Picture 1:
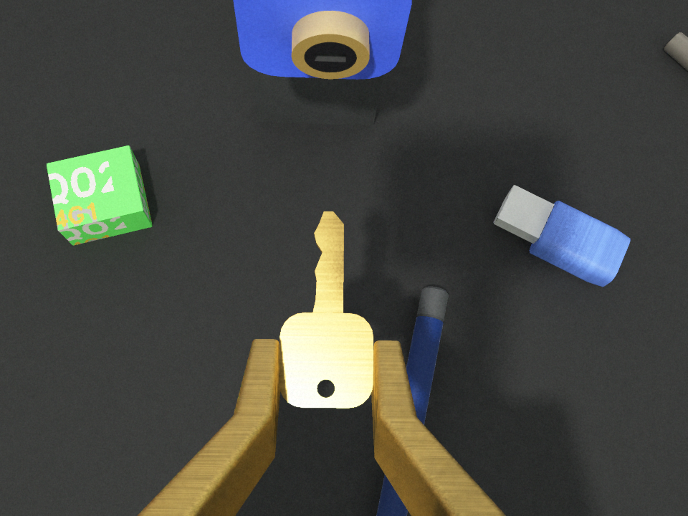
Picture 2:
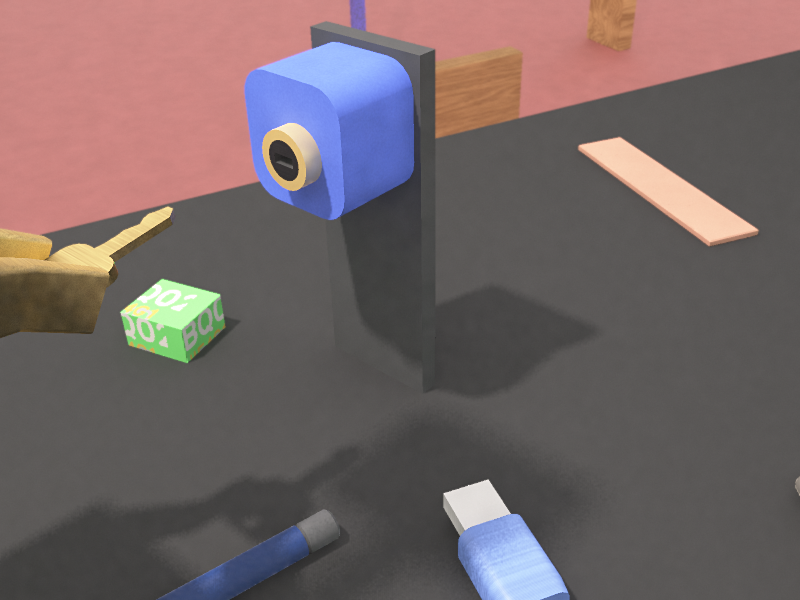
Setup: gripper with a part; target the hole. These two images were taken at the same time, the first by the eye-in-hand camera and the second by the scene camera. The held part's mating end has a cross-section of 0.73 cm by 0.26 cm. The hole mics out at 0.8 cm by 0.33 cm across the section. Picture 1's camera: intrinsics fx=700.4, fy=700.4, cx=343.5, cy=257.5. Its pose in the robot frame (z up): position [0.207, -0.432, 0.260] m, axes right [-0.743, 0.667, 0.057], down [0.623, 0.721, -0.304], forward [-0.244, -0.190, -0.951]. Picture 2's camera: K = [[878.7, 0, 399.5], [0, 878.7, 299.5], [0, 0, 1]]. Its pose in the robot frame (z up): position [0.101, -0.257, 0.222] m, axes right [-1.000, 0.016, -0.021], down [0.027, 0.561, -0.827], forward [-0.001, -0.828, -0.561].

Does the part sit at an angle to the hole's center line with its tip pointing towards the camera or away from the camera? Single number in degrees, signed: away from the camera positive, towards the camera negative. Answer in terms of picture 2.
-4
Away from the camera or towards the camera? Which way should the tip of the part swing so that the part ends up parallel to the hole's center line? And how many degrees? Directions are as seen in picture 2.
Away, 4°
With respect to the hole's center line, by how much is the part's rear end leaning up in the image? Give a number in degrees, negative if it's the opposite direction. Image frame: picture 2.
-7
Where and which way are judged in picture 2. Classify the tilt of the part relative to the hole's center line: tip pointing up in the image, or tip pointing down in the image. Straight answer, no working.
Up
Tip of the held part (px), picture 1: (328, 212)
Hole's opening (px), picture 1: (330, 57)
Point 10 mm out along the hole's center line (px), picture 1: (330, 92)
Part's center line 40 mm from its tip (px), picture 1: (325, 386)
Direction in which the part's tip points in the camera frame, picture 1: [0.01, -0.99, 0.16]
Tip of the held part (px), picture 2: (171, 211)
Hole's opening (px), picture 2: (283, 160)
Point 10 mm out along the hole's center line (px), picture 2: (258, 171)
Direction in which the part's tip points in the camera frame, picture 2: [0.65, -0.55, 0.52]
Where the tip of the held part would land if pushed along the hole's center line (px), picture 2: (283, 160)
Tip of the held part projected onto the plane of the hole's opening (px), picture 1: (330, 57)
